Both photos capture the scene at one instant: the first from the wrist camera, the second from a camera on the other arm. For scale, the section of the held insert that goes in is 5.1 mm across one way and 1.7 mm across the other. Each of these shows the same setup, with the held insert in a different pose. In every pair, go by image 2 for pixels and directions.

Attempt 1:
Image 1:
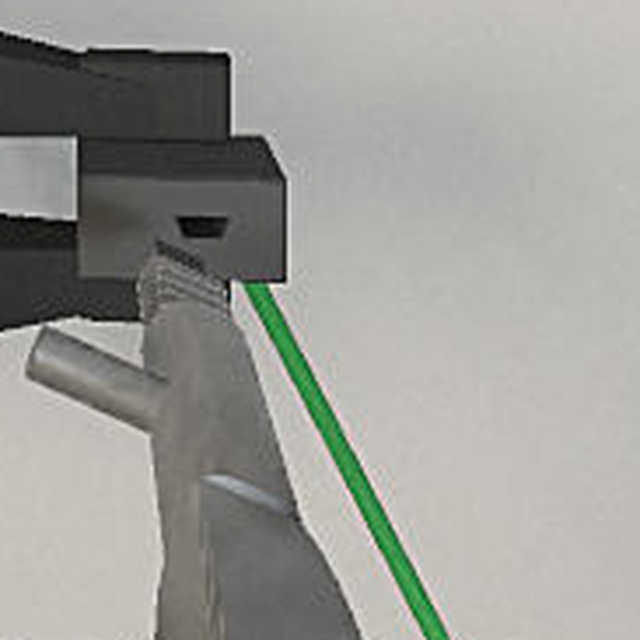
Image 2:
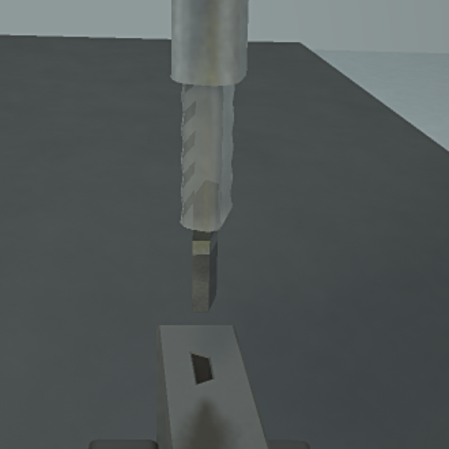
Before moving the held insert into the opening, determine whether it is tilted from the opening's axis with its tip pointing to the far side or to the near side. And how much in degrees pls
0.0°
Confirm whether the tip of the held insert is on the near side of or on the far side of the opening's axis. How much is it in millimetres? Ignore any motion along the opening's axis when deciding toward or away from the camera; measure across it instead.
3.6 mm to the near side
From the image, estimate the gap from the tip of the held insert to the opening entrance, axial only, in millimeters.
11.3

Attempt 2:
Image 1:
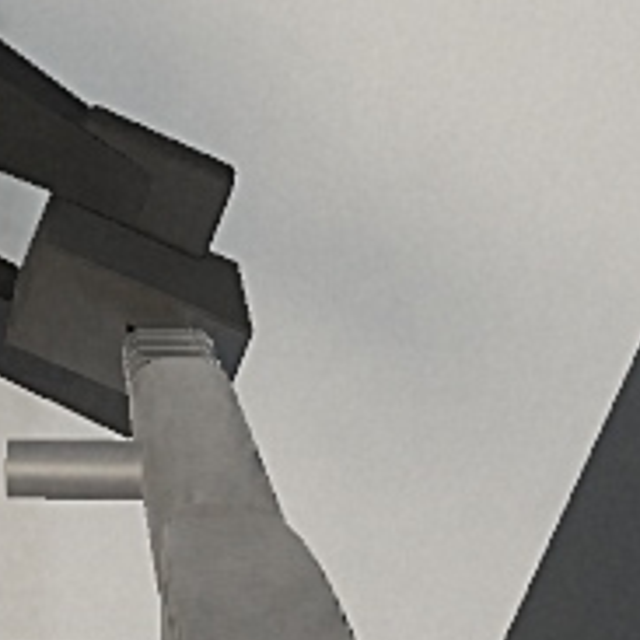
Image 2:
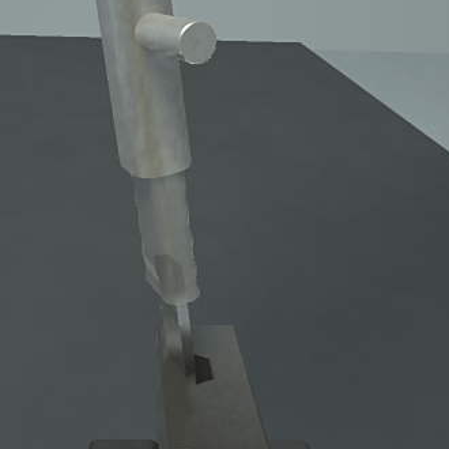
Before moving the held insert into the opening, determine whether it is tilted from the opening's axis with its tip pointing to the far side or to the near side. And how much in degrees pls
1.2° to the far side
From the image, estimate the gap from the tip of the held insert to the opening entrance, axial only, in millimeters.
0.3

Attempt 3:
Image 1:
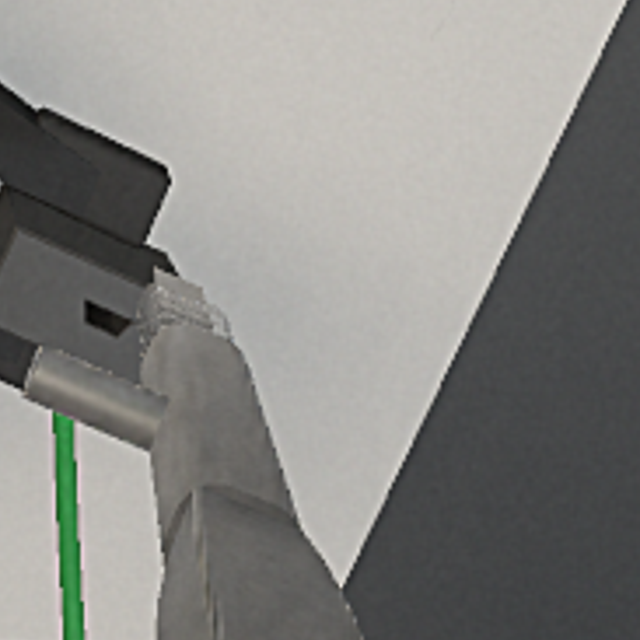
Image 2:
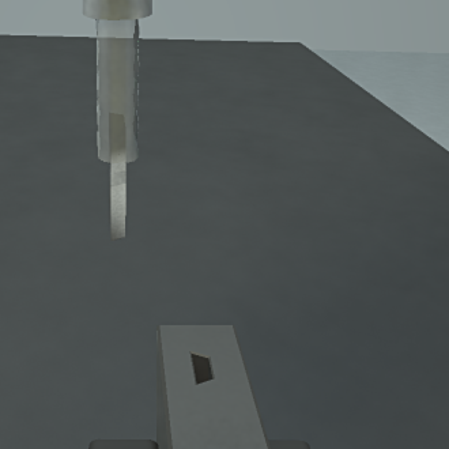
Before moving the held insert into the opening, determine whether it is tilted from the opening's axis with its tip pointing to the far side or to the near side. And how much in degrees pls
6.6° to the far side
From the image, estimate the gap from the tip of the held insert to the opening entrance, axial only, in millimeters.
18.6

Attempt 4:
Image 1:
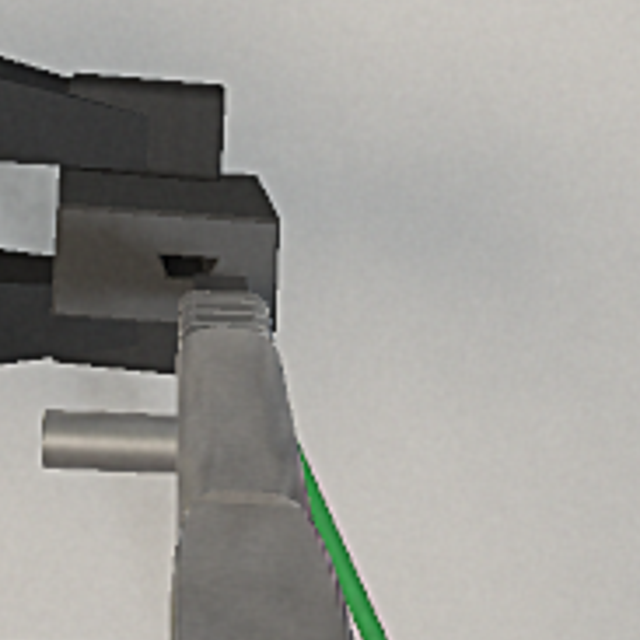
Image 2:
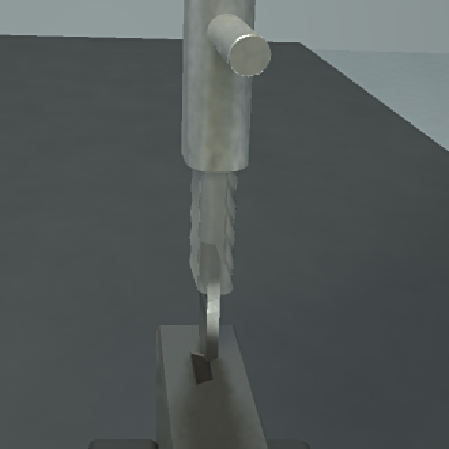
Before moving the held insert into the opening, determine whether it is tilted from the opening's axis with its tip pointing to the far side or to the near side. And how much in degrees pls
3.4° to the far side
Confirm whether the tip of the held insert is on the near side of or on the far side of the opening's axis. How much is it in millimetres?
3.3 mm to the far side
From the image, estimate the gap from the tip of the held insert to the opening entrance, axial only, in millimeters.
0.3
